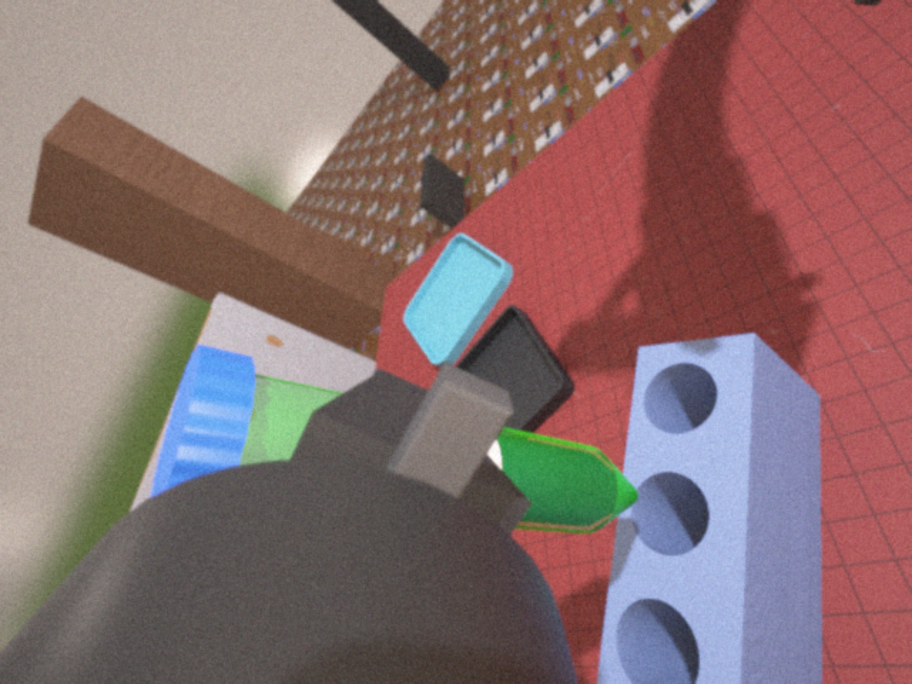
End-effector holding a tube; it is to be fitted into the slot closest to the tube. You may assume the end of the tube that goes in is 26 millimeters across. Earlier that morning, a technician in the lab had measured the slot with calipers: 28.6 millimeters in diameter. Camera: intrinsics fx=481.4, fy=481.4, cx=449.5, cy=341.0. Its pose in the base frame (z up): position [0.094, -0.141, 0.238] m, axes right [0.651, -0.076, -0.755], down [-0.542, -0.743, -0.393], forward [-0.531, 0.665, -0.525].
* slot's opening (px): (667, 512)
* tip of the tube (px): (629, 494)
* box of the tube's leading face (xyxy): [621, 484, 638, 505]
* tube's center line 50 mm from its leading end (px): (516, 478)
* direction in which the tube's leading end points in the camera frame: [0.82, 0.25, 0.52]
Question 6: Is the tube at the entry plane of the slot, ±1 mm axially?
no
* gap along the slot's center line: 23.4 mm
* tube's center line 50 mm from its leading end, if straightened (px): (527, 453)
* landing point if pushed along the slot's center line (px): (666, 509)
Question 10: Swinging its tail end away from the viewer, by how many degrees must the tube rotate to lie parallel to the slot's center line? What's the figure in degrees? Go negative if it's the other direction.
-1.5
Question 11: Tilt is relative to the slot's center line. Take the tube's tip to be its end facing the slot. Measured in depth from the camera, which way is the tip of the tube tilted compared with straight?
Toward the camera
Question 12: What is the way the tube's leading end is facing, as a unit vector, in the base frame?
[0.12, 0.09, -0.99]
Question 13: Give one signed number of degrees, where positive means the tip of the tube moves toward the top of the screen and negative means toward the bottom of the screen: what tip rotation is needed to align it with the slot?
-8.5
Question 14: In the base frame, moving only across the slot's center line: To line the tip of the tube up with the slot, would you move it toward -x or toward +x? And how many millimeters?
+x, 0.1 mm
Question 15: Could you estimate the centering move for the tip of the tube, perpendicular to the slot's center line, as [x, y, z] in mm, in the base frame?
[0.1, -1.0, 0.0]
